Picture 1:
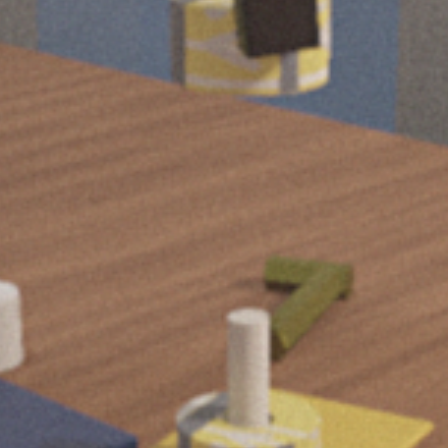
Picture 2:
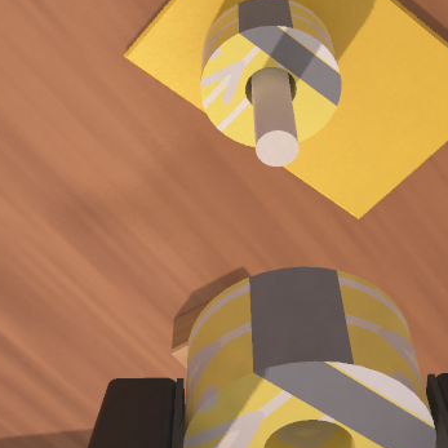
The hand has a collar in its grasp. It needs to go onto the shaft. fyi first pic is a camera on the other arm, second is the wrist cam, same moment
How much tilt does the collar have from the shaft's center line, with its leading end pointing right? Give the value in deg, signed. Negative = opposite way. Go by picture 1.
0
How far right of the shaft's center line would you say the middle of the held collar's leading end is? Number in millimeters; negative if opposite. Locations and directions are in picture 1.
0.0
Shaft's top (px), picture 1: x=248, y=316
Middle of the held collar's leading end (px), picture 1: x=249, y=77
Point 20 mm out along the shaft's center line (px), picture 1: x=249, y=208
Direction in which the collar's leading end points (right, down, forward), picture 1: [-0.01, 0.91, 0.41]
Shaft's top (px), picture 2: x=277, y=148
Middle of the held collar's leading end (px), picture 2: x=298, y=349
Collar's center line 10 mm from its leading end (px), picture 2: x=306, y=421
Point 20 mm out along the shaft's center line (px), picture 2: x=285, y=226
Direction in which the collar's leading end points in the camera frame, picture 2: [-0.02, -0.48, 0.88]
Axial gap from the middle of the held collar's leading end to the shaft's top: 42.6 mm
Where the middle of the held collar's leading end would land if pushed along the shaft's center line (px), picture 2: x=277, y=148
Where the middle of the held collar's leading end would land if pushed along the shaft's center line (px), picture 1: x=248, y=316
